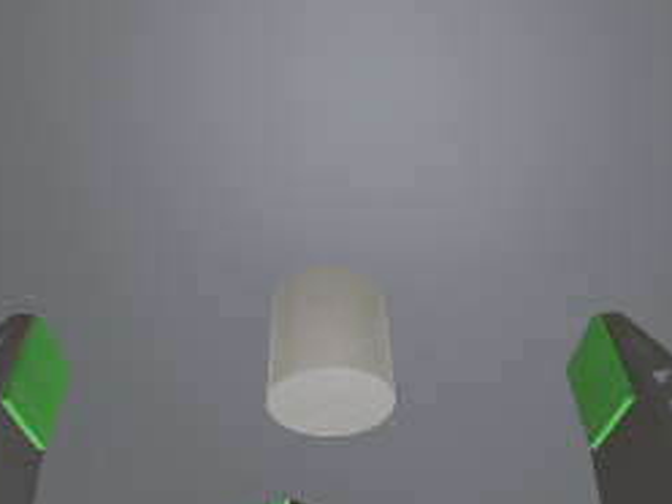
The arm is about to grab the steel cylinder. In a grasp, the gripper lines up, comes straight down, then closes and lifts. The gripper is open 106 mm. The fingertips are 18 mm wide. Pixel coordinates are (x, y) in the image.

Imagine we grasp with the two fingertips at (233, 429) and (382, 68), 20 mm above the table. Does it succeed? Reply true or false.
false
